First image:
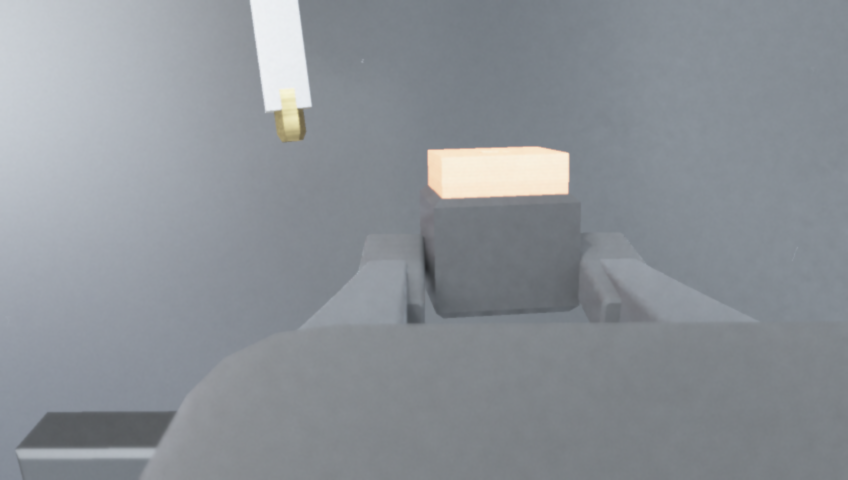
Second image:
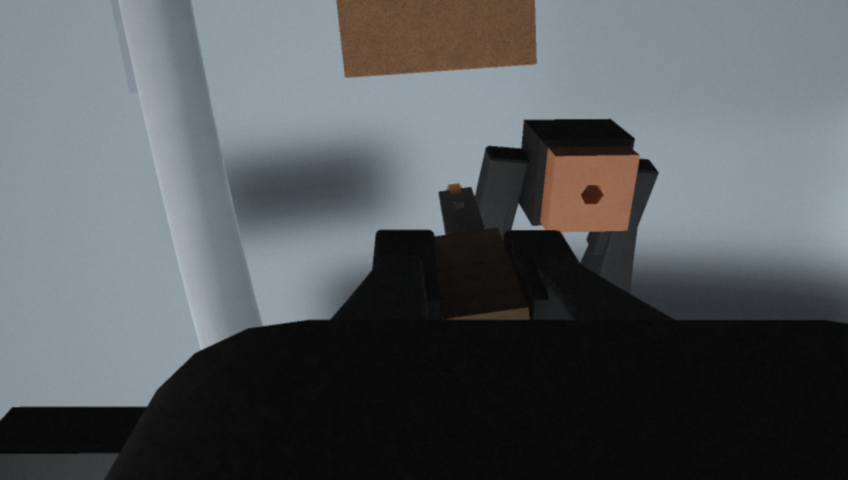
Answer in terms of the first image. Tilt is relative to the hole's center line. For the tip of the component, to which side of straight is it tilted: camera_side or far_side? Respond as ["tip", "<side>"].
["tip", "camera_side"]
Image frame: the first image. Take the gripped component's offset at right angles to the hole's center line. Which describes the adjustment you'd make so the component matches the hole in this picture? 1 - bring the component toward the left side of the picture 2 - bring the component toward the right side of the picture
2
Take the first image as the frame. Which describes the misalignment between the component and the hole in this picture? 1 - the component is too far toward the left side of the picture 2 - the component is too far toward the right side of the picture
1
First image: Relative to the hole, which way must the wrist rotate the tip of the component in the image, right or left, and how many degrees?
Left, 5 degrees
